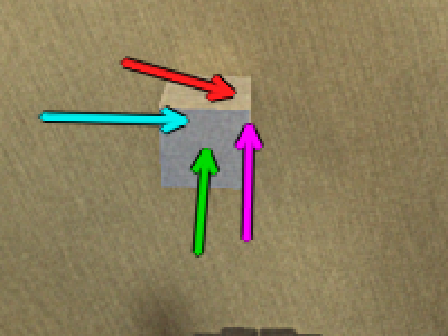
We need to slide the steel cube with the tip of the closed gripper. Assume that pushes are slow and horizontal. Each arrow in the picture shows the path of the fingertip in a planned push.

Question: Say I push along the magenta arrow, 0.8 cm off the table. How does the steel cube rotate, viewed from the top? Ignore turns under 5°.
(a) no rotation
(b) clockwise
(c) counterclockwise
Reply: c
